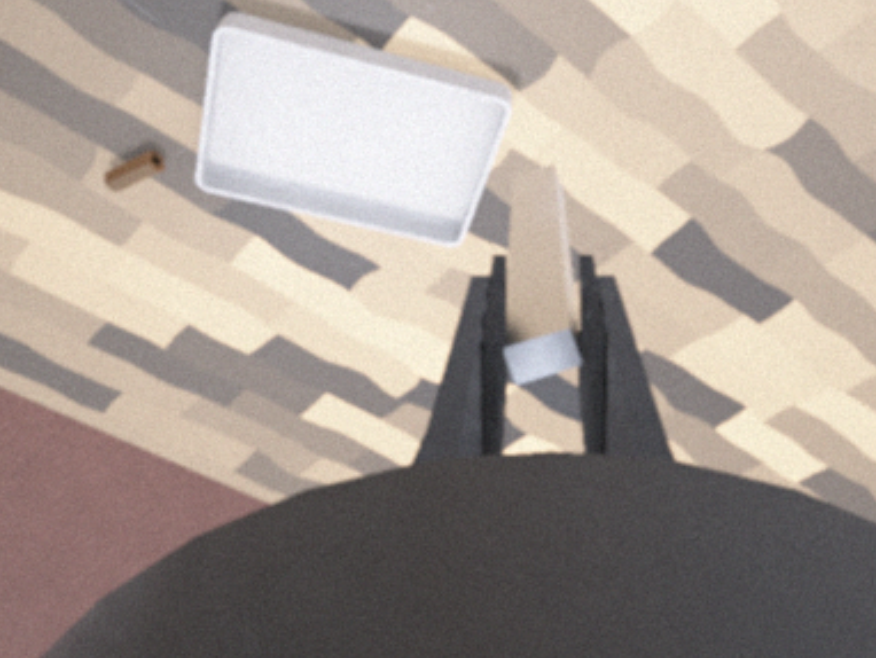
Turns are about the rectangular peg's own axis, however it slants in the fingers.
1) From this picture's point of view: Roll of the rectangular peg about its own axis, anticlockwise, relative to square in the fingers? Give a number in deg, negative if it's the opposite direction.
+18

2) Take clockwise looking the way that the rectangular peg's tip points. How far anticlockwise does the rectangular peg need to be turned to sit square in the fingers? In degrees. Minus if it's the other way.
-18

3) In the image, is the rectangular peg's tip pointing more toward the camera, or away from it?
Away

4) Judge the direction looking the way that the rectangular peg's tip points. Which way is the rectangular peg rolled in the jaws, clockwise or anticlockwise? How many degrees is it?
18° anticlockwise

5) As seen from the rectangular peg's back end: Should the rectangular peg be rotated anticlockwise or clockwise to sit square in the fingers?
Clockwise
